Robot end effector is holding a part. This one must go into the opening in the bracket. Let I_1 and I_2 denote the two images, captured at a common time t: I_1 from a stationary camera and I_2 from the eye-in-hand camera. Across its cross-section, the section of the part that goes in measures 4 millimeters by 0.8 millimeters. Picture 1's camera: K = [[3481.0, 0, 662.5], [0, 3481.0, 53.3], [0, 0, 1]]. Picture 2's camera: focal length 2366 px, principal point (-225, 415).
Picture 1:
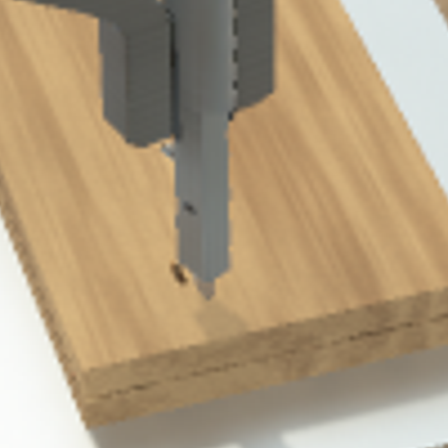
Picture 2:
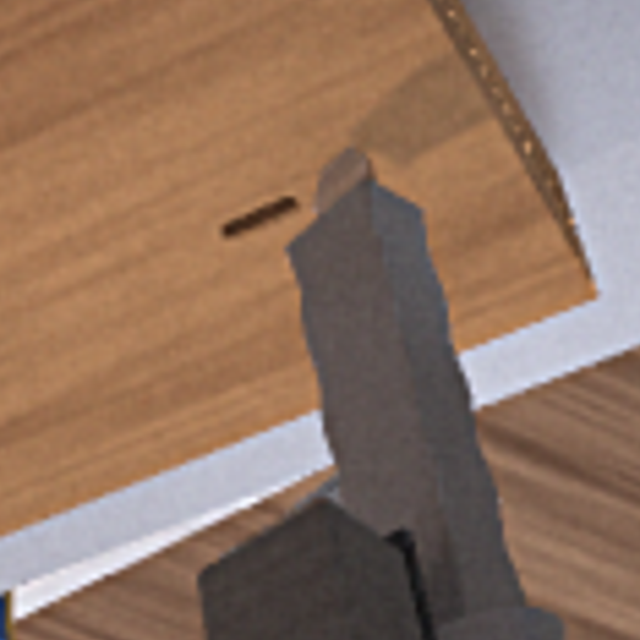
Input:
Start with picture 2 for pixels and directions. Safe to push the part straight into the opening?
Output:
No. Turn the part 23.0° clockwise, as seen from its tail end. Move the part 5 mm left and 3 mm away from the camera. Then slide it straight in.
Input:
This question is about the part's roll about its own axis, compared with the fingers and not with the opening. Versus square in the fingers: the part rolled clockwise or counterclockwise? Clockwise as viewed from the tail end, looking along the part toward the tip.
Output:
Counterclockwise
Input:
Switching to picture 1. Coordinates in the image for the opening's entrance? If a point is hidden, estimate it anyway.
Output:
(179, 272)
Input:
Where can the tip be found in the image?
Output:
(204, 295)
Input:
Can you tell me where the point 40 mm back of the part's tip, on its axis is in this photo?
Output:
(198, 43)
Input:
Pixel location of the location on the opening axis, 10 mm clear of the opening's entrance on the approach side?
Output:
(177, 212)
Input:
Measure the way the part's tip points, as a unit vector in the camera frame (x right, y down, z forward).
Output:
[-0.06, 0.78, 0.62]
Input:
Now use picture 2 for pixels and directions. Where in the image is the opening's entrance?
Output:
(260, 219)
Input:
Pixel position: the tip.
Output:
(337, 160)
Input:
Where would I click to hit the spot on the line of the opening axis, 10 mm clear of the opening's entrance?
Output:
(286, 354)
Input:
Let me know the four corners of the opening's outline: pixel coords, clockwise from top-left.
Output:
(220, 228), (291, 197), (300, 209), (228, 241)
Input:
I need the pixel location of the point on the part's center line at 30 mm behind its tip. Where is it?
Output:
(445, 620)
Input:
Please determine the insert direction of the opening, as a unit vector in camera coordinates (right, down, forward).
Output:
[0.00, -0.75, 0.67]
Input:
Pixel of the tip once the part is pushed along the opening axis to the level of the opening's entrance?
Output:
(336, 158)
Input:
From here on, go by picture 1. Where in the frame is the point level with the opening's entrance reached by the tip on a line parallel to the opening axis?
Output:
(204, 296)
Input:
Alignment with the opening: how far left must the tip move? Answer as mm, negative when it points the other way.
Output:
3
